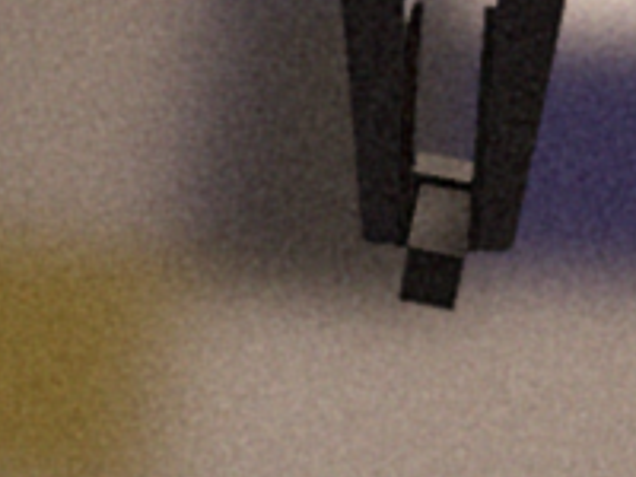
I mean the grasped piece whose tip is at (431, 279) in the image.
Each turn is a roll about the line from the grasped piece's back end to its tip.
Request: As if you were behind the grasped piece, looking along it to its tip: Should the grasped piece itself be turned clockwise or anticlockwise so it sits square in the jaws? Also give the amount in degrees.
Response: Clockwise, 8°
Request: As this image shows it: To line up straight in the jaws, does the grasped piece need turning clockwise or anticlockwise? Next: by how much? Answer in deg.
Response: Anticlockwise, 8°
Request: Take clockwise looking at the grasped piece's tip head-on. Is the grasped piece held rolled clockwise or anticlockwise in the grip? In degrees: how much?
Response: Clockwise, 8°
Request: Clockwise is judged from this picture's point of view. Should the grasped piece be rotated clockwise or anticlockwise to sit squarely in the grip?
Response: Anticlockwise
